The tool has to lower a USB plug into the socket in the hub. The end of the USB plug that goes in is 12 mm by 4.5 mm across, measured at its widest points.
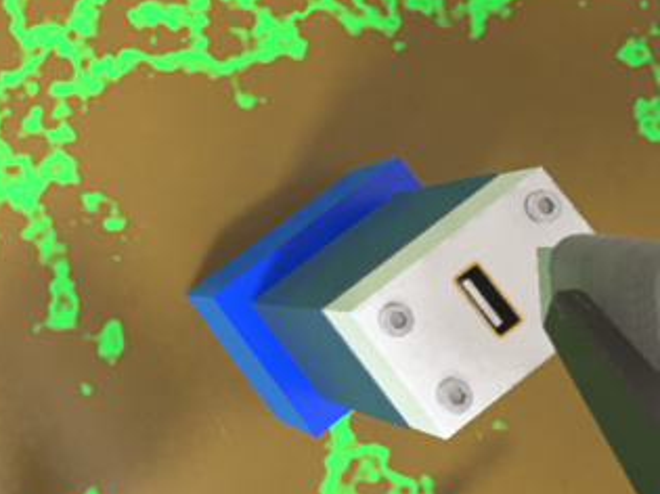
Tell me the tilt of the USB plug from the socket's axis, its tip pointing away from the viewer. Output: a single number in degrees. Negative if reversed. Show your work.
If it were straight, the USB plug would be seen about 29° from end-on
It's seen about 21° from end-on
Its tail end leans 29 - 21 = 8° toward the viewer, so its tip points away from the viewer
=> 8
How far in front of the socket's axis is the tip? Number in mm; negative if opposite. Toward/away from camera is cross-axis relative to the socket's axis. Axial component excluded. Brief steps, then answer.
Tip at (554, 286), socket at (488, 299)
Gap along the axis ≈ 31.5 mm
Pushed straight in, it lands at (457, 285)
Its miss has a component of 29.5 px toward the viewer
Scale that way ≈ 5.46 px/mm
Offset = 29.5 / 5.46 = 5.4 mm
=> 5.4
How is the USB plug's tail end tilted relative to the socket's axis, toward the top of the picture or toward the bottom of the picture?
down
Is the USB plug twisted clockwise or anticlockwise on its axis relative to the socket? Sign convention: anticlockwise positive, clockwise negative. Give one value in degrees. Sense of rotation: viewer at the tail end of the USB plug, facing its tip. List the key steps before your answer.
Across its tip, its midline runs from (551, 246) to (556, 326)
Matched to the socket, that would run from (528, 254) to (580, 319)
So it's rolled about 34° clockwise
=> -34
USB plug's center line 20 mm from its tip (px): (614, 301)
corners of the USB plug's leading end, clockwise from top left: (535, 247), (567, 246), (572, 326), (540, 326)
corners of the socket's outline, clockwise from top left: (454, 279), (476, 262), (521, 320), (499, 337)
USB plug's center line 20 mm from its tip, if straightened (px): (638, 287)
